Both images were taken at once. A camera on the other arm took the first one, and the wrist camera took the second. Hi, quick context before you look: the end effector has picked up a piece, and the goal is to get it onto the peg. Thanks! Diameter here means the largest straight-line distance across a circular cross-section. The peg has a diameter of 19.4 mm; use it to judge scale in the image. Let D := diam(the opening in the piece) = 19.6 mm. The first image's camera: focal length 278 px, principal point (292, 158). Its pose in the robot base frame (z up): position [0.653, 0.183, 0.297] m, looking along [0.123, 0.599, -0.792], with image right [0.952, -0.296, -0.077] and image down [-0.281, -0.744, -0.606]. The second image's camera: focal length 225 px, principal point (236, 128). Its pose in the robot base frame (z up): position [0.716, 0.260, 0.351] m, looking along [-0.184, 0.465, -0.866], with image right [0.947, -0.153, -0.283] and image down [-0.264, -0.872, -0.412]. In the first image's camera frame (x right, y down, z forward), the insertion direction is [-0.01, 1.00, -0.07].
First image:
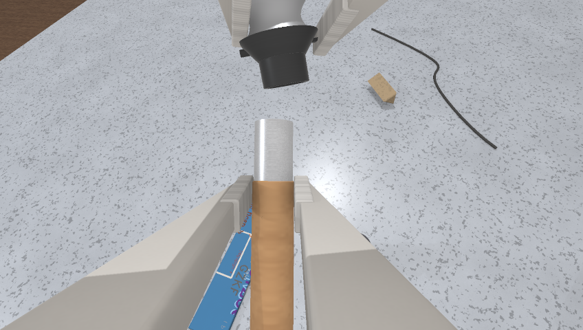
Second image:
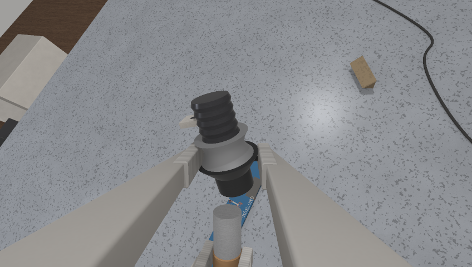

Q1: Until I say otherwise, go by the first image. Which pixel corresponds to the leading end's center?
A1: (286, 85)

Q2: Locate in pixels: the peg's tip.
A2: (274, 122)

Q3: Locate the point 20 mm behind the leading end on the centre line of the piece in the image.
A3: (279, 44)

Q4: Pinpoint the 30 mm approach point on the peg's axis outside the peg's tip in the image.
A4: (274, 65)

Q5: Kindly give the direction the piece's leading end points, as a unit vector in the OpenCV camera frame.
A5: [0.18, 0.96, 0.21]

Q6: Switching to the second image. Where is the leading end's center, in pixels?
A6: (236, 185)

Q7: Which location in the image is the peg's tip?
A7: (227, 211)

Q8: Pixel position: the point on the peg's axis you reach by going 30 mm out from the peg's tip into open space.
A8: (227, 169)

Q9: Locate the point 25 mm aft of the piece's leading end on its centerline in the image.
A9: (226, 152)

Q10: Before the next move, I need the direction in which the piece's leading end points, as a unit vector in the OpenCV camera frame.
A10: [0.24, 0.90, 0.37]

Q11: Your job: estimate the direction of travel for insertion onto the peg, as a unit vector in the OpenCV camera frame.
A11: [0.00, 0.99, 0.16]

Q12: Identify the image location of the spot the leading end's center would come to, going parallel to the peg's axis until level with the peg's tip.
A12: (236, 212)

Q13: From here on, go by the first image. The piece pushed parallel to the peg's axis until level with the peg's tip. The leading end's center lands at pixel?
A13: (286, 122)

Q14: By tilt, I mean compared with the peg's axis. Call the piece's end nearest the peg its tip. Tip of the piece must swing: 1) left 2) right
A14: 1

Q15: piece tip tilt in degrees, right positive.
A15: 11

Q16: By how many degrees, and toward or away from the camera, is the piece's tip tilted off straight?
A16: 16 degrees, away from the camera.

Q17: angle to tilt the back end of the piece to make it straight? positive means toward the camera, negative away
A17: -16°

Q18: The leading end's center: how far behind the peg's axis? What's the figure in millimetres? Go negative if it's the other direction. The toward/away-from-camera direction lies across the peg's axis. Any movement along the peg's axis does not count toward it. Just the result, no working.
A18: -0.4

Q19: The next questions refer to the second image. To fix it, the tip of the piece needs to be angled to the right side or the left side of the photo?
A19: It needs to be angled to the left side.

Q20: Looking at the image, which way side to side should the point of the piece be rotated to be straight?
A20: Left

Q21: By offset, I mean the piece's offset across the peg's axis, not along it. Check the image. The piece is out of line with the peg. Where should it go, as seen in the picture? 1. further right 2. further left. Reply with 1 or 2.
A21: 2

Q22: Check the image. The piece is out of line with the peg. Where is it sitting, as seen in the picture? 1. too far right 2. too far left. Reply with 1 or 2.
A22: 1
